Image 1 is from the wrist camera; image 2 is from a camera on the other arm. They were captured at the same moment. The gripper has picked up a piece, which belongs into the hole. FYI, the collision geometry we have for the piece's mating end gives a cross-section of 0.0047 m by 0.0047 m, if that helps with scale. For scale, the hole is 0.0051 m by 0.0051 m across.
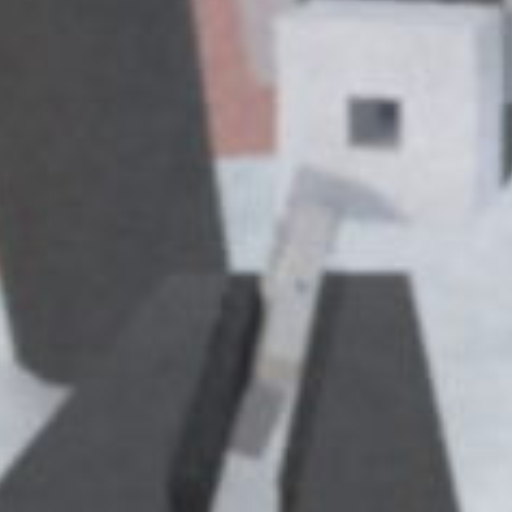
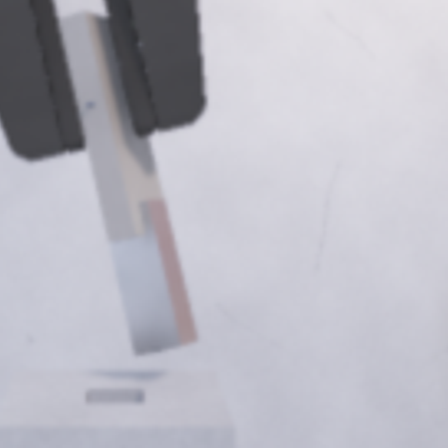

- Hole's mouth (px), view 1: (374, 123)
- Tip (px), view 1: (315, 190)
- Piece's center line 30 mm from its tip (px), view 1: (266, 394)
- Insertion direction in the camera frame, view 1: [0.25, -0.15, 0.96]
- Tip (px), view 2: (167, 349)
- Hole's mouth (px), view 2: (115, 396)
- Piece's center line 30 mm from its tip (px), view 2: (94, 35)
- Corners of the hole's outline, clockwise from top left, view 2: (86, 388), (143, 388), (145, 403), (85, 403)
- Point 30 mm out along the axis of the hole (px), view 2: (115, 48)
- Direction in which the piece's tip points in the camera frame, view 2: [0.22, 0.96, -0.17]
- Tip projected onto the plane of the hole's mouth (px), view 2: (167, 379)
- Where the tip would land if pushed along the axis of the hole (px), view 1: (325, 182)
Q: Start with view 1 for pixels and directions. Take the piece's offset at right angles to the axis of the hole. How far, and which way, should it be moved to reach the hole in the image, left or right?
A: 4.8 mm right
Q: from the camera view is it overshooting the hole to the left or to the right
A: to the left
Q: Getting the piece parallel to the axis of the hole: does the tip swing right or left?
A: Right
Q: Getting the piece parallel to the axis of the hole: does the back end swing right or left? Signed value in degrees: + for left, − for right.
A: +13
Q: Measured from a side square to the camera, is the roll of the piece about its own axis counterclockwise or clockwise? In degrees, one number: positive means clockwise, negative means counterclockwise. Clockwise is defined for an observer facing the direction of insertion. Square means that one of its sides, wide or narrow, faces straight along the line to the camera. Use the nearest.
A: +7
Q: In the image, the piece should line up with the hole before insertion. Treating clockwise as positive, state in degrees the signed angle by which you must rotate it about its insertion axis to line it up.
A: -23°
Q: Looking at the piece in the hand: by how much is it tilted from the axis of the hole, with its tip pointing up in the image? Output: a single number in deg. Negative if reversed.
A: +11
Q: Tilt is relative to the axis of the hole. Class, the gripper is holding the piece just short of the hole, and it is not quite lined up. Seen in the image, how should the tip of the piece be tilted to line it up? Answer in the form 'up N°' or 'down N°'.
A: down 11°
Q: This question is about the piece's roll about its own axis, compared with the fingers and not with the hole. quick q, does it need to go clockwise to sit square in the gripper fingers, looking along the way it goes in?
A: no
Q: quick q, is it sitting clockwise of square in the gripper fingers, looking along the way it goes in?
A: yes
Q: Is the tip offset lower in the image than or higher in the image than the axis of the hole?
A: Lower
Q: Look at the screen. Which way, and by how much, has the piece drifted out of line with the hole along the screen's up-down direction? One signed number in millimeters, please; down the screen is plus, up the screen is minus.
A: +6.0 mm
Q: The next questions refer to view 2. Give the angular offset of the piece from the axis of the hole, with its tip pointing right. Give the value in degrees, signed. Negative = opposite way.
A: +13
